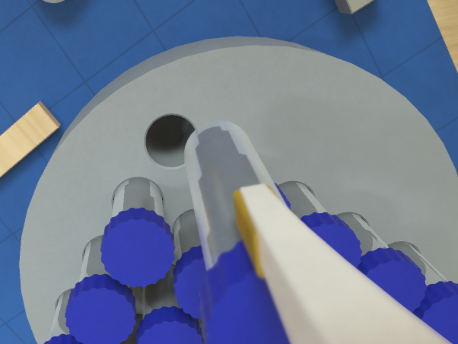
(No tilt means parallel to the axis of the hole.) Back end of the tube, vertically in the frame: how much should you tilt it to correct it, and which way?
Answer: 2.7°, up
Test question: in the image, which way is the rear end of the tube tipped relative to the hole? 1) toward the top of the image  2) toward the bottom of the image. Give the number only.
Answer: 2
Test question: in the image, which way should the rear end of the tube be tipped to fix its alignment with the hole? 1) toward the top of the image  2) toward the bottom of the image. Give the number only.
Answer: 1
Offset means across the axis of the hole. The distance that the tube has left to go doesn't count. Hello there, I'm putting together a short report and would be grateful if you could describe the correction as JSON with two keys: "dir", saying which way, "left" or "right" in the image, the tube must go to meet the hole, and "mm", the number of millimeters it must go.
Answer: {"dir": "left", "mm": 13.1}
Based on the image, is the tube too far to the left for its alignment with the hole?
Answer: No
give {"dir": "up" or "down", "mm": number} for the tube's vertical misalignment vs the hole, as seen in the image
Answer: {"dir": "up", "mm": 13.1}
